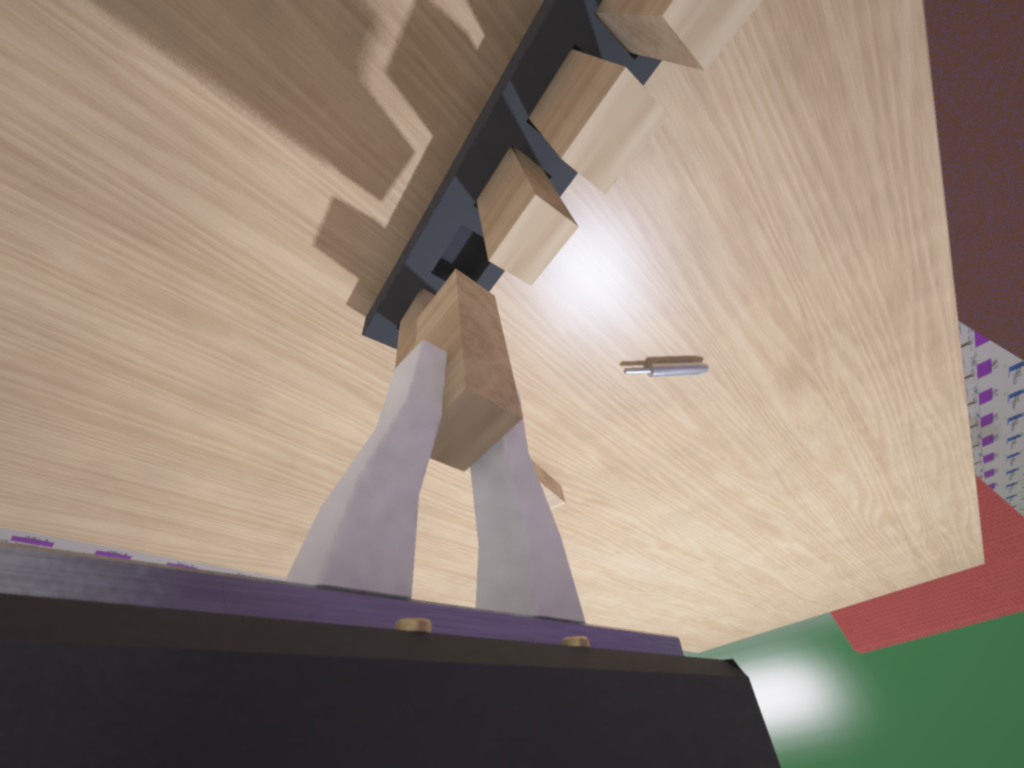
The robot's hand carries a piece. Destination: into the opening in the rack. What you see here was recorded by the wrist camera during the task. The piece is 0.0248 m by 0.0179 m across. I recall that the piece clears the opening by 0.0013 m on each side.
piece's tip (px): (455, 307)
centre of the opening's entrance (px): (465, 260)
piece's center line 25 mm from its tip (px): (458, 344)
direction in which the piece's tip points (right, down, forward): [-0.13, -0.63, 0.77]
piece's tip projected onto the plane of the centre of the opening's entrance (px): (452, 257)
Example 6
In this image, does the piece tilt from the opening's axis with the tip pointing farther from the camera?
yes
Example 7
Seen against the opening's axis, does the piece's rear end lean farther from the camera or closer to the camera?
closer
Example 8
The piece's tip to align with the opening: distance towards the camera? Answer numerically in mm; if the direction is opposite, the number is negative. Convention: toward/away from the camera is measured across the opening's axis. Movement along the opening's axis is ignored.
-2
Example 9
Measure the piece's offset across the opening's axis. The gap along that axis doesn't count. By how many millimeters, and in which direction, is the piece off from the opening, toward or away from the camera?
2 mm toward the camera
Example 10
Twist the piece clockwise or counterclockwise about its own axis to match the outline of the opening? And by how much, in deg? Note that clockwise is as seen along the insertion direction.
5° counterclockwise
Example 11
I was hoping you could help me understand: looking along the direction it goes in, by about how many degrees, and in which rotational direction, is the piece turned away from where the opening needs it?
5° clockwise
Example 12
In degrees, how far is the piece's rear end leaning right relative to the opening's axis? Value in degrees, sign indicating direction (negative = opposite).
0
